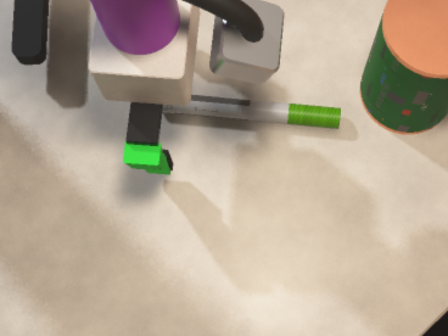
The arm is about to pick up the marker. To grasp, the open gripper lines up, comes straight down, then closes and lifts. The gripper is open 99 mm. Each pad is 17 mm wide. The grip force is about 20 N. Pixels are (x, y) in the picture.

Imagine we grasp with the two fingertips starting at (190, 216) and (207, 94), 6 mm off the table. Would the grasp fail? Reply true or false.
false
